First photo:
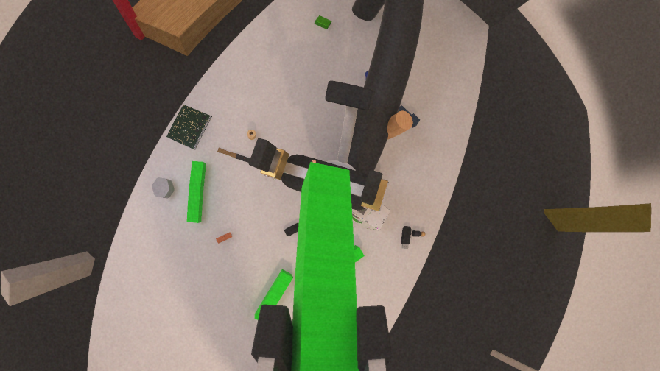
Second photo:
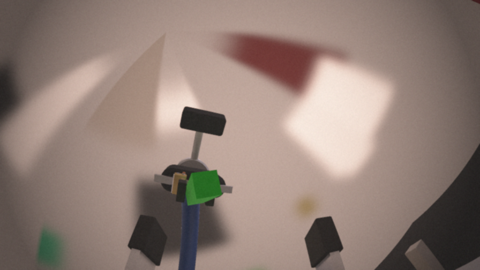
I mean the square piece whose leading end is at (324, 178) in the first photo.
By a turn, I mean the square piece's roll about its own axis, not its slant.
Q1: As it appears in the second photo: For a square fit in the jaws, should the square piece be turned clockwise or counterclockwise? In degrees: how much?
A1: clockwise, 17.2°

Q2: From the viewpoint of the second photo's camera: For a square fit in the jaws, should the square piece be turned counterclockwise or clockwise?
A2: clockwise

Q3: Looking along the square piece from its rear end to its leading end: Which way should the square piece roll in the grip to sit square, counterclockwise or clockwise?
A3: counterclockwise

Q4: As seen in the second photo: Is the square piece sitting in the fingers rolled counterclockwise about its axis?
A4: yes
